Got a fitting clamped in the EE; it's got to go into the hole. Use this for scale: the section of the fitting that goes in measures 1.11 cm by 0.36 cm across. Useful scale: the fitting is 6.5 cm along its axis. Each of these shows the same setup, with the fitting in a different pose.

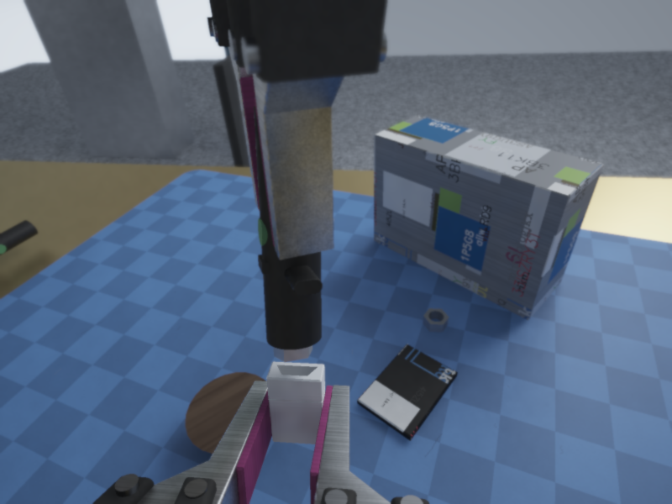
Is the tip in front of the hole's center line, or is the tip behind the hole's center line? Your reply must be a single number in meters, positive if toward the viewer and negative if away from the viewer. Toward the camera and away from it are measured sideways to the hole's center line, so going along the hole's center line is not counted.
0.0000
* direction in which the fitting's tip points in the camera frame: [0.00, 0.95, 0.31]
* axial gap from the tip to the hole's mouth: 0.0047 m

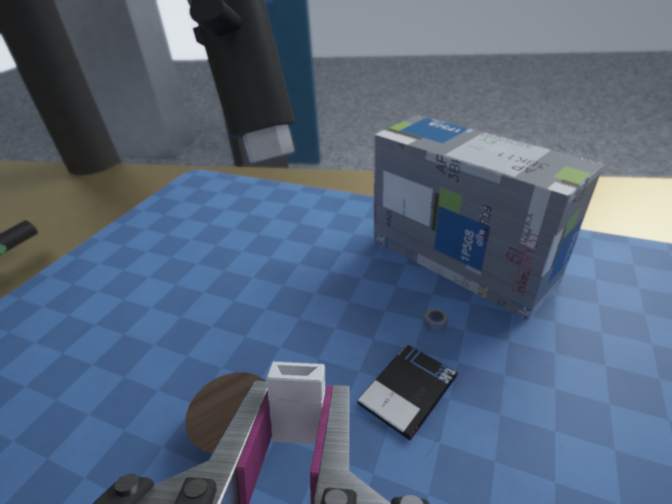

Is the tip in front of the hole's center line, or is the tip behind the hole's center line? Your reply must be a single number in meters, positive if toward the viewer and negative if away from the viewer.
-0.0027
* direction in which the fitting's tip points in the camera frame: [0.24, 0.95, 0.21]
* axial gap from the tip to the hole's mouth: 0.0586 m

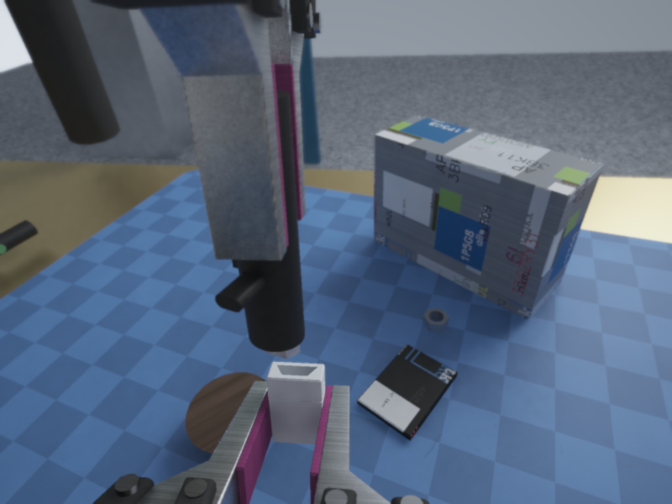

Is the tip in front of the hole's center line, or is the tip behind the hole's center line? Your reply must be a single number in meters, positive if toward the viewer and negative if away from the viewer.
+0.0016
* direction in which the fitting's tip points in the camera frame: [0.01, 0.87, 0.50]
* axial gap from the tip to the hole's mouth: 0.0082 m

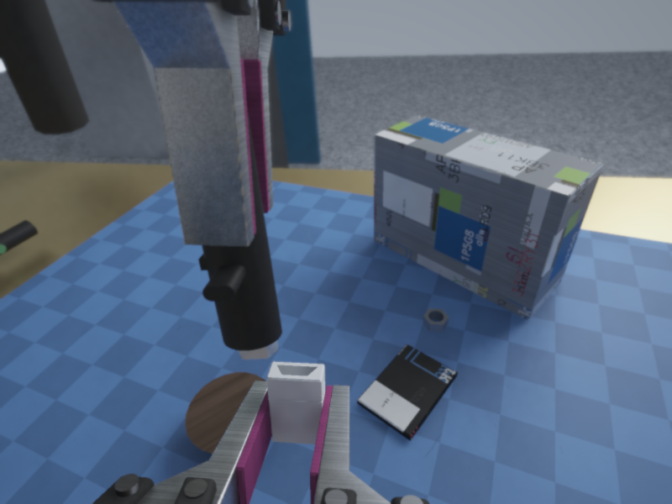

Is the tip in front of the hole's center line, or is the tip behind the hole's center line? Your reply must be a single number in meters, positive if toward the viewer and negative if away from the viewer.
+0.0031
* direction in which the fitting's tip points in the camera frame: [0.08, 0.92, 0.39]
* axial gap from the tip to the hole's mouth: 0.0092 m

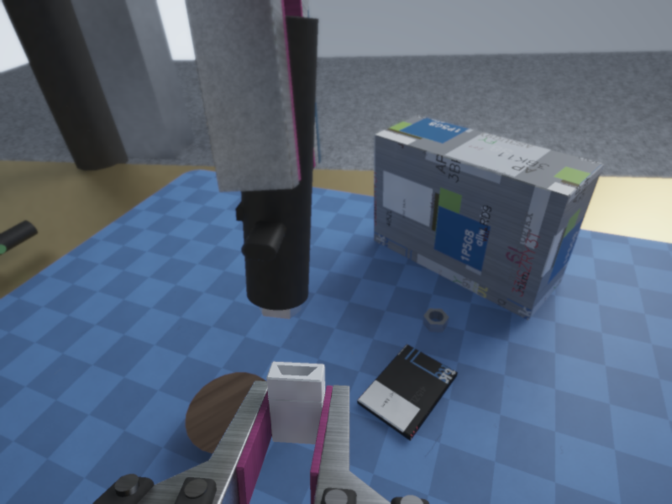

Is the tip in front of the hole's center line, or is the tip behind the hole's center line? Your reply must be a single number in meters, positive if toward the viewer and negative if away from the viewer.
+0.0036
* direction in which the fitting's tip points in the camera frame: [-0.06, 0.86, 0.50]
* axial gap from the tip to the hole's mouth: 0.0211 m

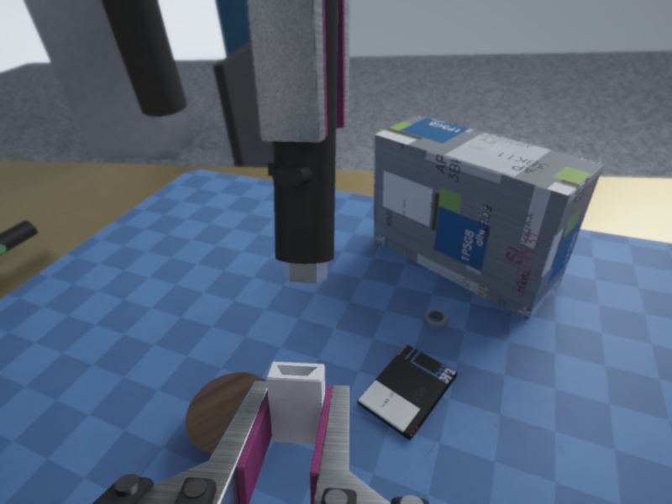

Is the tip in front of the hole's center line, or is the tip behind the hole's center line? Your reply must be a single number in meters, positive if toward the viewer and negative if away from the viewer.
-0.0007
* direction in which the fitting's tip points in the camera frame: [-0.02, 0.97, 0.22]
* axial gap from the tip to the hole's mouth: 0.0275 m

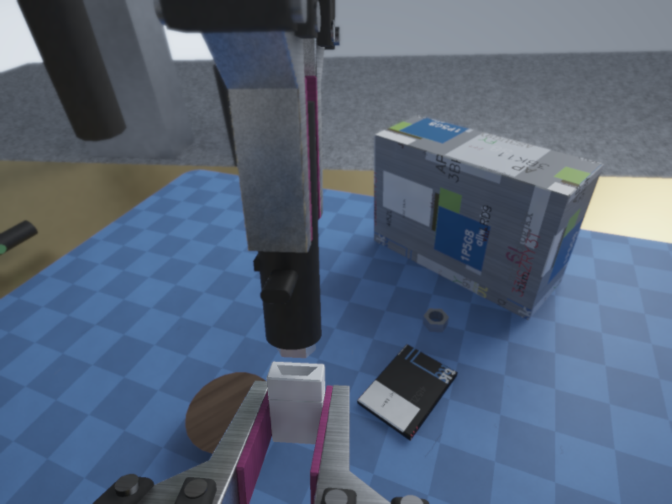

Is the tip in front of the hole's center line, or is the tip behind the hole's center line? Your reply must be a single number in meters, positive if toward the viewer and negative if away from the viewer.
0.0000
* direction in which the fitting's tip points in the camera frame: [0.01, 0.92, 0.40]
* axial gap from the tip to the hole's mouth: 0.0057 m

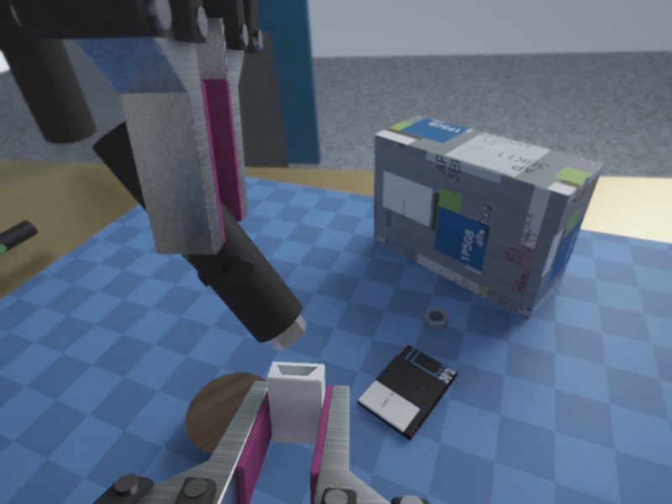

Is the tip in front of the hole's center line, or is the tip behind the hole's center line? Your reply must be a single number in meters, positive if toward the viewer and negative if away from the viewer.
-0.0001
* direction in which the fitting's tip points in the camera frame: [0.55, 0.77, 0.32]
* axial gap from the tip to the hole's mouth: 0.0105 m
